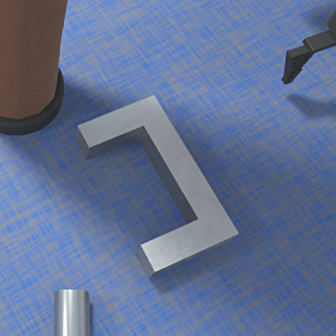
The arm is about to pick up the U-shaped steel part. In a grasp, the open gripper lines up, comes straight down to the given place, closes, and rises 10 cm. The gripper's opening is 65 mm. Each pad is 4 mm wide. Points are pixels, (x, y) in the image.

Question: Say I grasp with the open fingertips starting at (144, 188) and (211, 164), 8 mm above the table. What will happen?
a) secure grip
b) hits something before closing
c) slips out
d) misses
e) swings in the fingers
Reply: a
